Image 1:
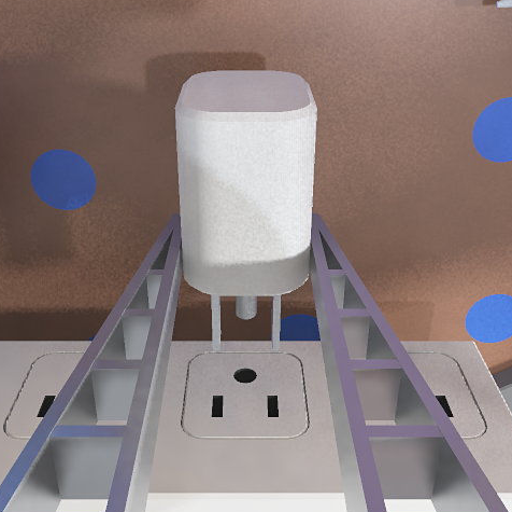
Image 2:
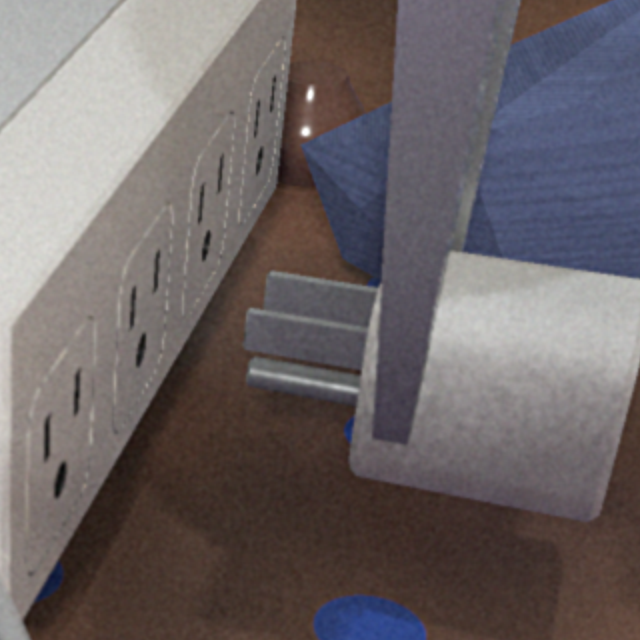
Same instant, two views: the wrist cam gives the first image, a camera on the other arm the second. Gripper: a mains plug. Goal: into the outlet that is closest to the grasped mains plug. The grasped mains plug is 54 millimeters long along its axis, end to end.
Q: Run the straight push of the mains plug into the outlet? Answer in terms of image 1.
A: Yes. It's lined up and straight, so push it straight in.
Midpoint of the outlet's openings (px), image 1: (245, 391)
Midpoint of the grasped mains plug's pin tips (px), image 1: (246, 329)
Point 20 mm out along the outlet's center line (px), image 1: (245, 320)
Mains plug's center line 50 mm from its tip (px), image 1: (246, 111)
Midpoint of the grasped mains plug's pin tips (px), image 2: (252, 338)
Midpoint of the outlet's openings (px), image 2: (143, 318)
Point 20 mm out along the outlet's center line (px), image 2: (268, 340)
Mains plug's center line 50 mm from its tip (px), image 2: (594, 398)
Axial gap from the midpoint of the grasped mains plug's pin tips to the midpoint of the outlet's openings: 17.6 mm
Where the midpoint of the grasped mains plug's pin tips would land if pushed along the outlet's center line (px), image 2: (142, 319)
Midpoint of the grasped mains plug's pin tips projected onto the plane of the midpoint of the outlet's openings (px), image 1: (246, 391)
